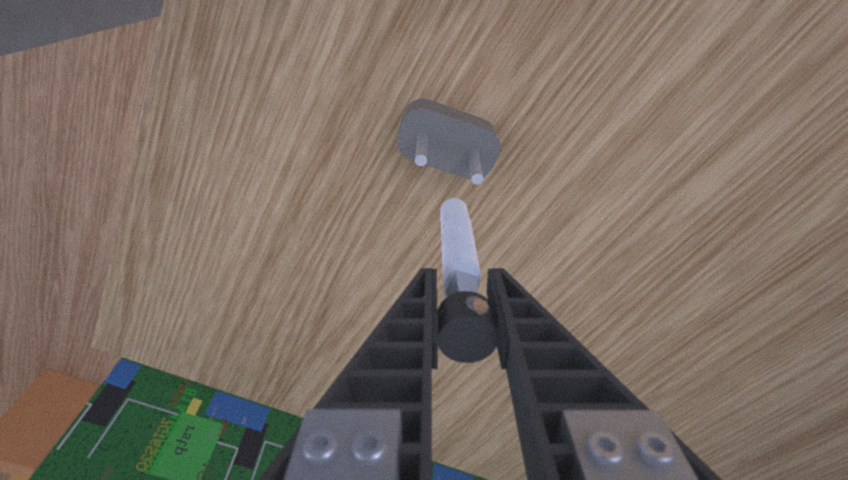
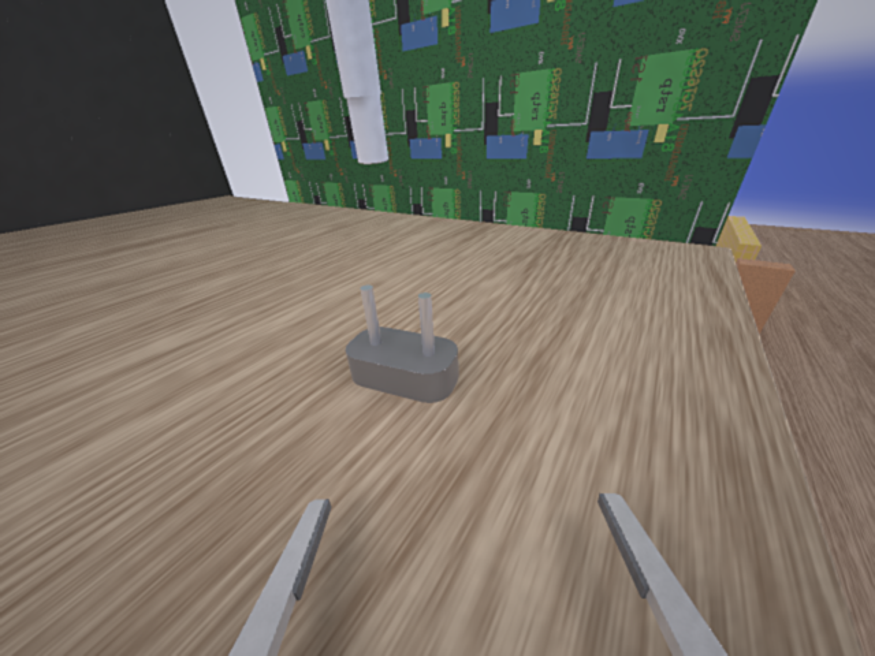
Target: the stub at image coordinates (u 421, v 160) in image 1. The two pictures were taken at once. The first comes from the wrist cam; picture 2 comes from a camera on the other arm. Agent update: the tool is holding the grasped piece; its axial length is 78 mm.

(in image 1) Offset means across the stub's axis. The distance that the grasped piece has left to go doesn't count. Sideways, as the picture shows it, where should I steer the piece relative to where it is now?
Further left
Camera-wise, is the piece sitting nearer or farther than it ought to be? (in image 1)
nearer
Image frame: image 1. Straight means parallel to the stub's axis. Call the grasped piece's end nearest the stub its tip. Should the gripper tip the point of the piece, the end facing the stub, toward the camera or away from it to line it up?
Toward the camera
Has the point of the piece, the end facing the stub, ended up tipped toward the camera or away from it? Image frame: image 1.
Away from it
